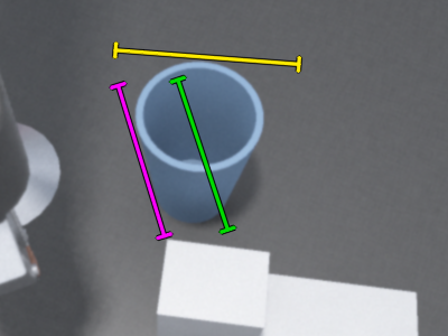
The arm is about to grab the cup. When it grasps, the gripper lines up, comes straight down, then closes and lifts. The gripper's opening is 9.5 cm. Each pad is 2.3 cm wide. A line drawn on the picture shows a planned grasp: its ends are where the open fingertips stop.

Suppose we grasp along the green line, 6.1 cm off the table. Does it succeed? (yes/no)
yes
